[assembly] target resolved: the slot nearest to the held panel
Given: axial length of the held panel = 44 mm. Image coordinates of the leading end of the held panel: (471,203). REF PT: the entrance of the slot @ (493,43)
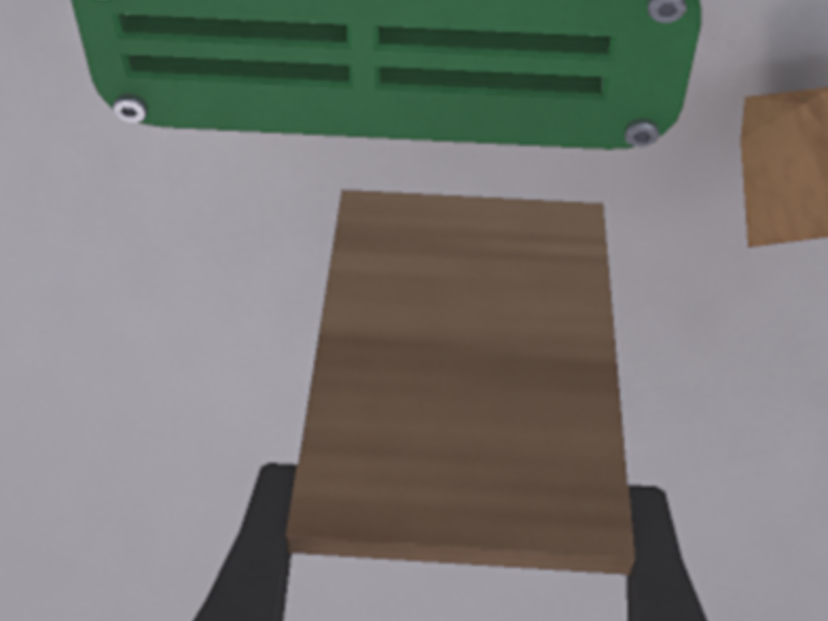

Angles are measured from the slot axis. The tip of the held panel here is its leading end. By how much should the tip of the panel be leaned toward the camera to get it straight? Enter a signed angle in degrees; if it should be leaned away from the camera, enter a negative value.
6°
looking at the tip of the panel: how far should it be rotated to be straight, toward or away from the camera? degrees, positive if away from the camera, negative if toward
-6°
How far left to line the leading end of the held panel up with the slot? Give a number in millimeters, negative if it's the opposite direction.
-2.2
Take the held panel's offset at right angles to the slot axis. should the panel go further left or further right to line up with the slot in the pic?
further right
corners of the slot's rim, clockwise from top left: (378,29), (611,39), (608,57), (378,47)
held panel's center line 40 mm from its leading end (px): (460,511)
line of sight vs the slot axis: 44°
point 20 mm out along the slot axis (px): (491,153)
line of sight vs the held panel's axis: 46°
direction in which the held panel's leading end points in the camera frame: [0.06, -0.59, 0.80]
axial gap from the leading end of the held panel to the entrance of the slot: 28.0 mm
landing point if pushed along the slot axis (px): (477,43)
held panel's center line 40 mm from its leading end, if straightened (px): (459,532)
